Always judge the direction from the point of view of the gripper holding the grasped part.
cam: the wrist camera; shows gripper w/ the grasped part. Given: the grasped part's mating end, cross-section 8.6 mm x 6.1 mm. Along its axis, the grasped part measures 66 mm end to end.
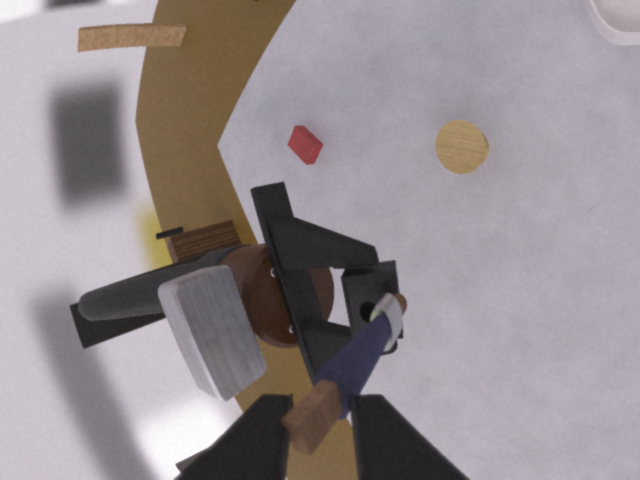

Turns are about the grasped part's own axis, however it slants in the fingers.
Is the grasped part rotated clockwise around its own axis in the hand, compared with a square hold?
no

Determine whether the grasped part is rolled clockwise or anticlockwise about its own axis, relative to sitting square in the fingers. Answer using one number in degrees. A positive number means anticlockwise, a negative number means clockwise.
12.9
